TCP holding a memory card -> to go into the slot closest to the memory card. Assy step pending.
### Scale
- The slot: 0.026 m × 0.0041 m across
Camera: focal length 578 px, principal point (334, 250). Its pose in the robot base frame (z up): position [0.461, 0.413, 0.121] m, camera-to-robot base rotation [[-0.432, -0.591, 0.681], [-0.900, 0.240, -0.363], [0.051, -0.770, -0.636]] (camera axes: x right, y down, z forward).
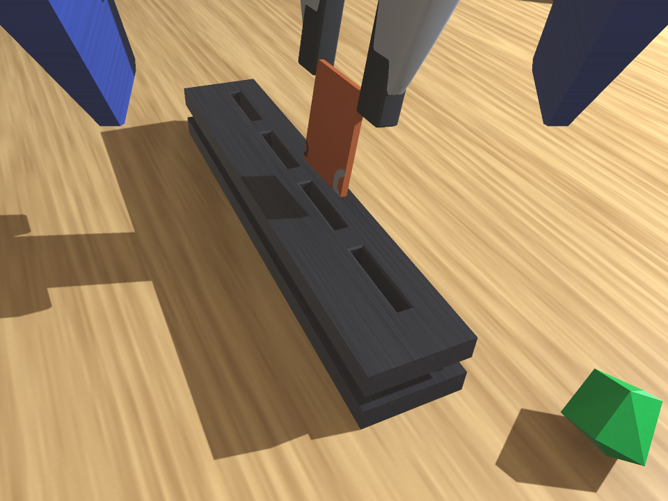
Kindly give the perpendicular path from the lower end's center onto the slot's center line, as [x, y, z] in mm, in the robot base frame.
[-4.8, 2.6, 0.0]
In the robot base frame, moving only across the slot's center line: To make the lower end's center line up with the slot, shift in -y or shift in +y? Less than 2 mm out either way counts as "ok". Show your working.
Move right ≈ -0.2 mm, along [-0.44, -0.90, 0.00]
Move away from the camera ≈ -5.4 mm, along [0.90, -0.44, 0.00]
y: -0.2 × -0.9 + -5.4 × -0.44 = 2.6 mm
So: +y
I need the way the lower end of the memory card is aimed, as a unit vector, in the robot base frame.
[-0.01, 0.13, -0.99]
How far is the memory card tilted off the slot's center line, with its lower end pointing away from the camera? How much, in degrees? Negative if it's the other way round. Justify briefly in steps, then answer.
If it were straight, the memory card would be seen about 58° from end-on
It's seen about 62° from end-on
Its rear end leans 62 - 58 = 4° away from the camera, so its lower end points towards the camera
So: -4
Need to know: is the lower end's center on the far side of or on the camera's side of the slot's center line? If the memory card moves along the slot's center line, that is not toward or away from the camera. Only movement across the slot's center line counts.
far side
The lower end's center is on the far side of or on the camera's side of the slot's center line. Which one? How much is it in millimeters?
far side, 5.4 mm
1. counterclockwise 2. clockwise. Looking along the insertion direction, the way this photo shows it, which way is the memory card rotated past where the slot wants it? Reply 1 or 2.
1
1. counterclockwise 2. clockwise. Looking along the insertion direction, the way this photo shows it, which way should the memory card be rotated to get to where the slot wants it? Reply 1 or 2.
2
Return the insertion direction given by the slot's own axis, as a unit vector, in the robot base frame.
[0.00, 0.00, -1.00]
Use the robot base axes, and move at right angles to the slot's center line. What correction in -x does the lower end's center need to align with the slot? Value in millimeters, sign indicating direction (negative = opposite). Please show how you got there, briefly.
Move right ≈ -0.2 mm, along [-0.44, -0.90, 0.00]
Move away from the camera ≈ -5.4 mm, along [0.90, -0.44, 0.00]
x: -0.2 × -0.44 + -5.4 × 0.9 = -4.8 mm
So: 4.8
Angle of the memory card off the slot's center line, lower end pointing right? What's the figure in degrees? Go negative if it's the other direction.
-6
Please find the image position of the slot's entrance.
(321, 203)
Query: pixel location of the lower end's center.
(323, 177)
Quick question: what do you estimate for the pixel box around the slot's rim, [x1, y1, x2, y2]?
[299, 180, 346, 229]
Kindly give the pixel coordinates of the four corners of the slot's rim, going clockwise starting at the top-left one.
(299, 183), (310, 180), (346, 226), (334, 229)
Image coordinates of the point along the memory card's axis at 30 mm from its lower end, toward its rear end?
(340, 82)
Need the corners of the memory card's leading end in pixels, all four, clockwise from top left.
(303, 158), (308, 158), (346, 196), (340, 197)
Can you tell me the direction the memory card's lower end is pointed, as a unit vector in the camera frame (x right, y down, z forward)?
[-0.16, 0.80, 0.58]
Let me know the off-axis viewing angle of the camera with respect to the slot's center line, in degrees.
55°
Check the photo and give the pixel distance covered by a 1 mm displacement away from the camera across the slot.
1.9
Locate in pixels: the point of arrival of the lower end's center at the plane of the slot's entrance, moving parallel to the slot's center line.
(323, 193)
